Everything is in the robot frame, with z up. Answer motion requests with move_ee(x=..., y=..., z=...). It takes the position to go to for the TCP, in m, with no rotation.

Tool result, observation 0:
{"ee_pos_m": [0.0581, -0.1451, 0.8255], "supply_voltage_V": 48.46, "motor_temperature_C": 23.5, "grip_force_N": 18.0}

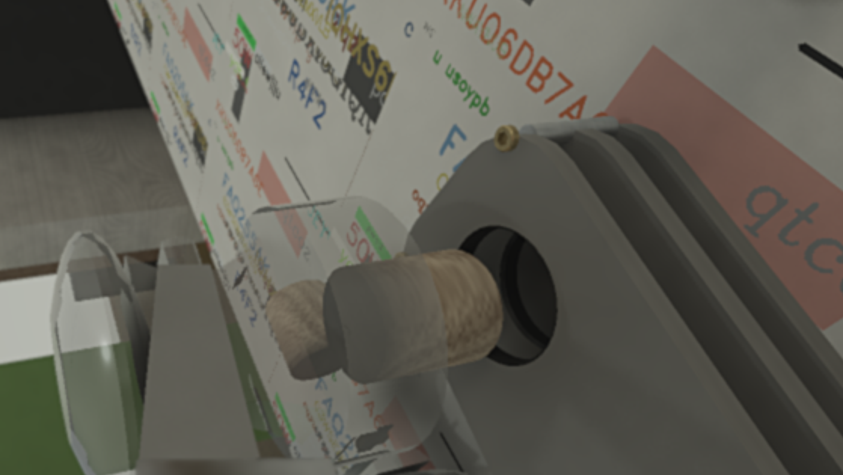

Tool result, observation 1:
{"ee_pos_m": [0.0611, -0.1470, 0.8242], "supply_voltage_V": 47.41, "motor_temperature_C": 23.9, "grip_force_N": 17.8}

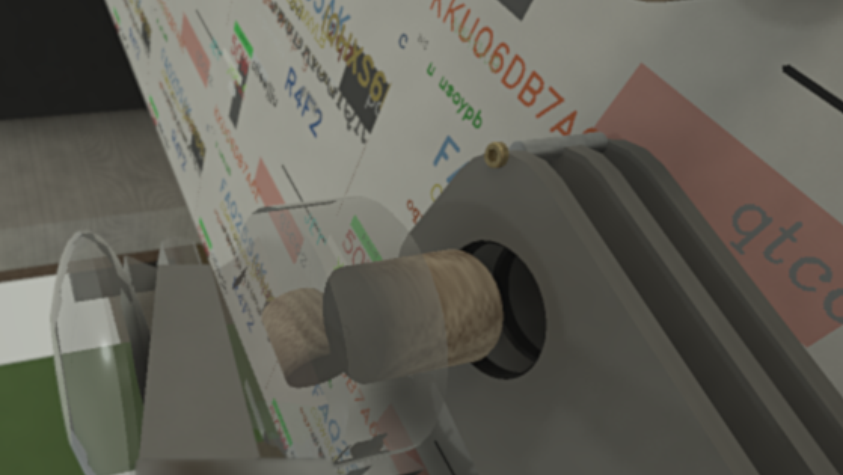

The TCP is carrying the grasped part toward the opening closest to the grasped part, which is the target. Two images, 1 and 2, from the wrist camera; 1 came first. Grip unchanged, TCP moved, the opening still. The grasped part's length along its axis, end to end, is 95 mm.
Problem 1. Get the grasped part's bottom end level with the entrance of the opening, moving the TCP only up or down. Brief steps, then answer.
Now at [0.0611, -0.1470, 0.8242]
Move by [0.0000, 0.0000, -0.0021]
x: 0.0611 + 0.0000 = 0.0611
y: -0.1470 + 0.0000 = -0.1470
z: 0.8242 - 0.0021 = 0.8221
Final answer: move_ee(x=0.0611, y=-0.1470, z=0.8221)

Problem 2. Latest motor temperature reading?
23.9 C

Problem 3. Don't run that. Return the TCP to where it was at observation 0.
move_ee(x=0.0581, y=-0.1451, z=0.8255)
